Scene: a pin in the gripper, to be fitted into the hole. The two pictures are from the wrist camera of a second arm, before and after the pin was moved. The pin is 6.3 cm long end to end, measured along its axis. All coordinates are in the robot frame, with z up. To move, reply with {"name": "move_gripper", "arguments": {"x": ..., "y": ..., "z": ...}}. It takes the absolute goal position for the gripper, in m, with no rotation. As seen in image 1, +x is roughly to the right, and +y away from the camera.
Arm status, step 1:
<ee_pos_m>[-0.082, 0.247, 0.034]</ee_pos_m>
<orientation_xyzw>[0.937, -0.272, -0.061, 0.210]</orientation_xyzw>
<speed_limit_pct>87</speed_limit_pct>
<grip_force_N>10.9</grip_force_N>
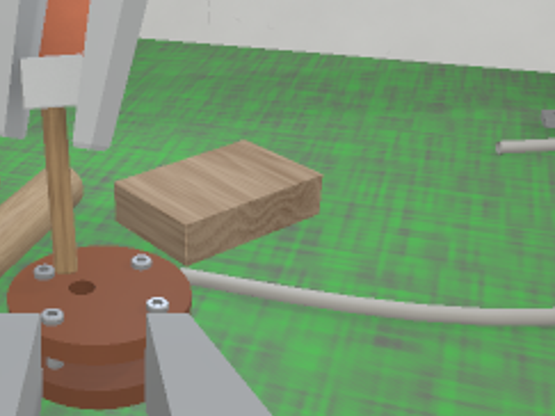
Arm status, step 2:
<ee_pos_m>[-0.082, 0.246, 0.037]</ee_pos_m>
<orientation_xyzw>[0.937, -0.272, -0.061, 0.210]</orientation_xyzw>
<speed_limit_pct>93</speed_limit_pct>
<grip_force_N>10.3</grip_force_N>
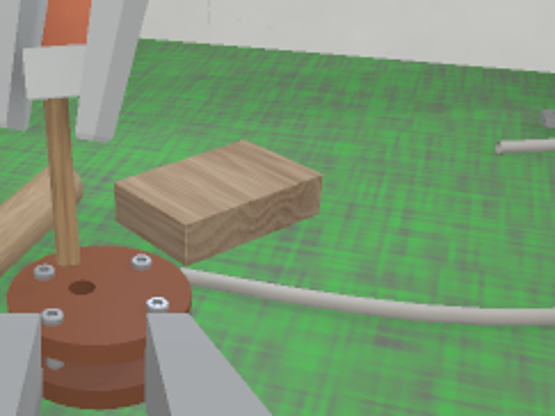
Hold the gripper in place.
{"name": "move_gripper", "arguments": {"x": -0.082, "y": 0.246, "z": 0.037}}

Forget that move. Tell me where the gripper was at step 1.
[-0.082, 0.247, 0.034]

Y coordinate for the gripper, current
0.246
